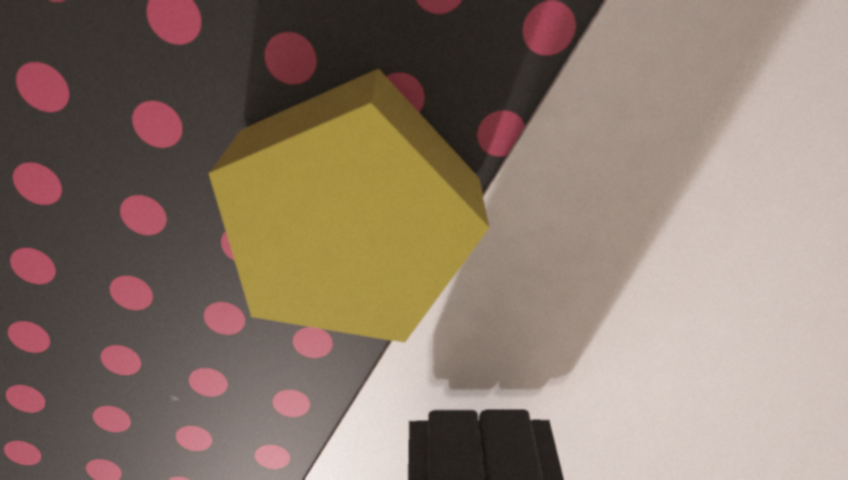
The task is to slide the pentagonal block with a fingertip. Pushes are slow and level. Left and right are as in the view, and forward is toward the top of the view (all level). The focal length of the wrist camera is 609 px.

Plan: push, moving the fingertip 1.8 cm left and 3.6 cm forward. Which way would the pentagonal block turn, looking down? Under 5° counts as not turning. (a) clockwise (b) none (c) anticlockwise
b

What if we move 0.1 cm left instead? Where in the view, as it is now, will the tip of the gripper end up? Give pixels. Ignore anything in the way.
[469, 431]
